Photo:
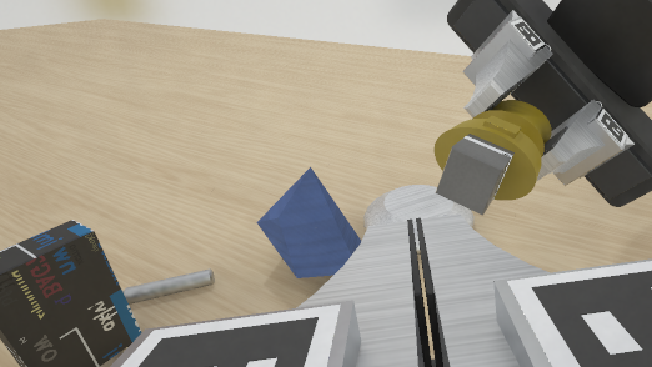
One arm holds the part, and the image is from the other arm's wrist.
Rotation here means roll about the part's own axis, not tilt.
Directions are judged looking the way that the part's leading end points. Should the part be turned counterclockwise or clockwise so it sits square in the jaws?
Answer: Counterclockwise
